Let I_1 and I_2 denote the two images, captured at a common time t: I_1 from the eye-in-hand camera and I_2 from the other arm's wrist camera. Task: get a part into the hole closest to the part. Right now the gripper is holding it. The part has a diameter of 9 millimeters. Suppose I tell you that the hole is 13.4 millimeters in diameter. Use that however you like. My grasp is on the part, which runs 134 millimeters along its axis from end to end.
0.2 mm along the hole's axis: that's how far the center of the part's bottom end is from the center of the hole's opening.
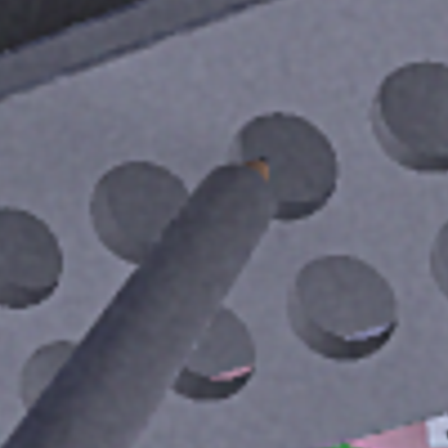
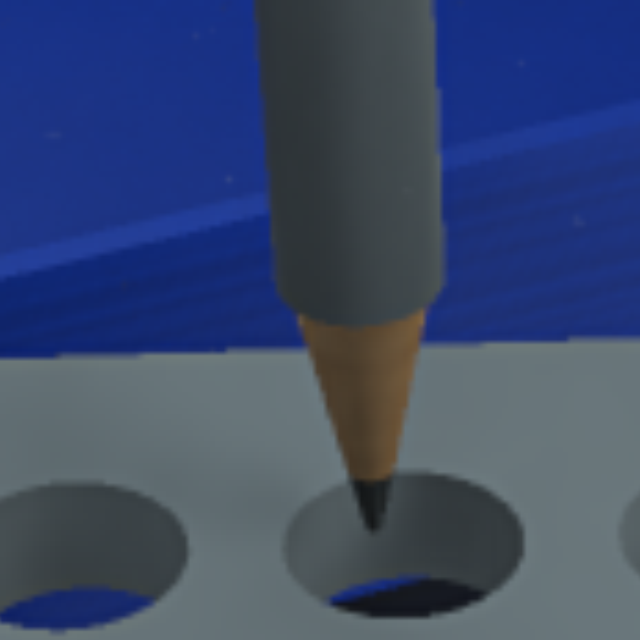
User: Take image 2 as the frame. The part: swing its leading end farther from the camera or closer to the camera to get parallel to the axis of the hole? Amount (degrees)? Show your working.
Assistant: Leading end at (374, 526)
20 mm back along its center line: (355, 207)
If it were straight, that would be at (356, 207)
The difference has a component of 0.2 px closer to the camera
At about 10.74 px/mm, that's 0.2 / 10.74 = 0.0 mm
Its tail end leans asin(0.0 / 20) = 0° that way
Answer: 0 degrees
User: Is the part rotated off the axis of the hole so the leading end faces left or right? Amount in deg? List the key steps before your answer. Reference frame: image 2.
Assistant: Leading end at (374, 526)
20 mm back along its center line: (355, 207)
If it were straight, that would be at (356, 207)
The difference has a component of 0.6 px left
At about 19.21 px/mm, that's 0.6 / 19.21 = 0.0 mm
Its tail end leans asin(0.0 / 20) = 0° that way
Answer: 0 degrees
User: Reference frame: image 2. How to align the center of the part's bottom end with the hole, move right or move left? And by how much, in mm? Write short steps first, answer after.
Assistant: Leading end at (374, 526), hole at (404, 543)
Gap along the axis ≈ 0.2 mm
Pushed straight in, it lands at (374, 528)
Its miss has a component of 29.1 px left
Scale that way ≈ 18.05 px/mm
Offset = 29.1 / 18.05 = 1.6 mm
Answer: 1.6 mm right
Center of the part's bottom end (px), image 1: (264, 160)
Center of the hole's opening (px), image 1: (281, 167)
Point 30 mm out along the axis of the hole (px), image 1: (226, 252)
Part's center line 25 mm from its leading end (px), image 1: (217, 229)
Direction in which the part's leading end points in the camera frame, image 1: [0.30, -0.22, 0.93]
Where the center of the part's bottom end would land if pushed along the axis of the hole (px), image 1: (264, 160)
